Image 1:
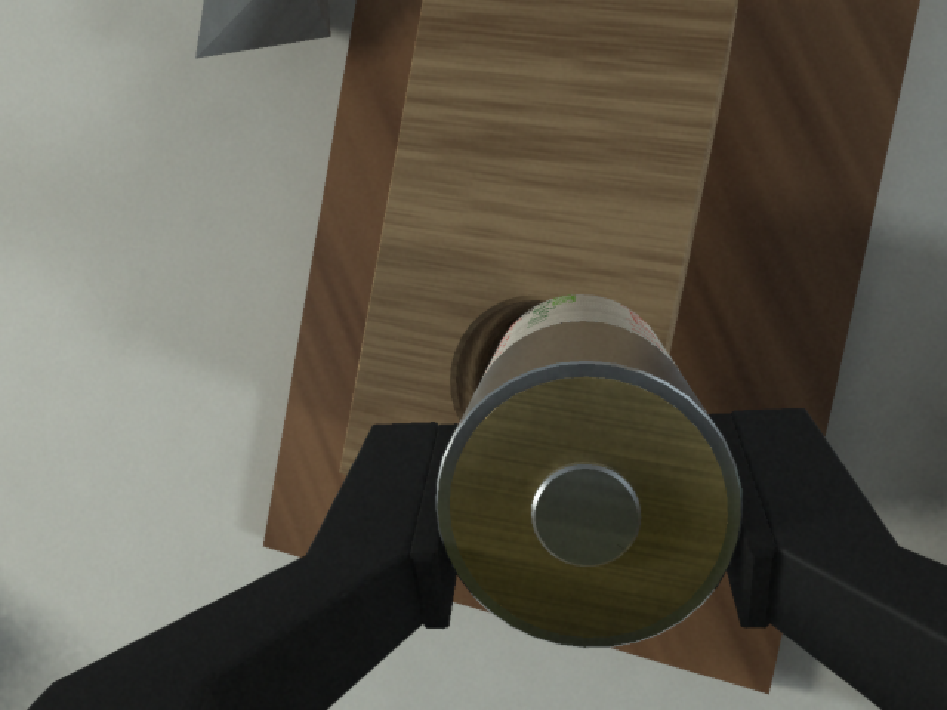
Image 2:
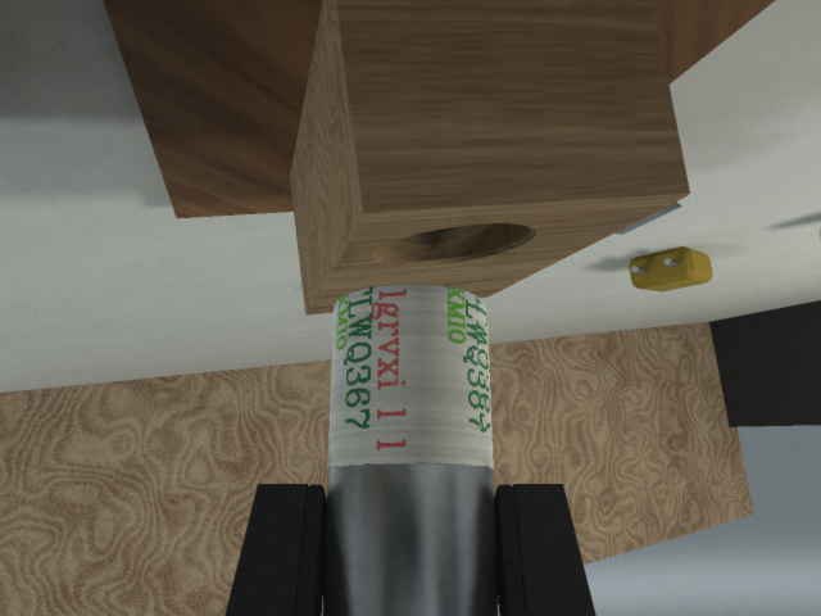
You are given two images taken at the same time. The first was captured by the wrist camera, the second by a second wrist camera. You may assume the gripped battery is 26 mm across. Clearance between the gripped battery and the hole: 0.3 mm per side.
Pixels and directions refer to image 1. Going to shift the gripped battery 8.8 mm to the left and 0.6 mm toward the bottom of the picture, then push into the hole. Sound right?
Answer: No. Tilt the gripped battery's rear end 8 degrees to the left and 10 degrees toward the top of the picture, pivoting on its tip. Then make that move, and slide it straight in.
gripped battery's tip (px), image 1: (579, 381)
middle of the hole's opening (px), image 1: (532, 381)
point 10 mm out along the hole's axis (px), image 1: (520, 385)
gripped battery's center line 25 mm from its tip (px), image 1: (581, 428)
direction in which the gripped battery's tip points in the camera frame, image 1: [0.12, -0.19, 0.97]
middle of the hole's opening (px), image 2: (453, 247)
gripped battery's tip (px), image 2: (410, 308)
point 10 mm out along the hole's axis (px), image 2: (462, 304)
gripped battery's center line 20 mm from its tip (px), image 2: (410, 426)
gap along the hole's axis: 9.5 mm
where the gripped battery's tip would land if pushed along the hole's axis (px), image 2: (403, 254)
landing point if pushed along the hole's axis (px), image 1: (586, 378)
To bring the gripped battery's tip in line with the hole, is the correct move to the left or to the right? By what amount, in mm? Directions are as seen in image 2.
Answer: right, 8.8 mm
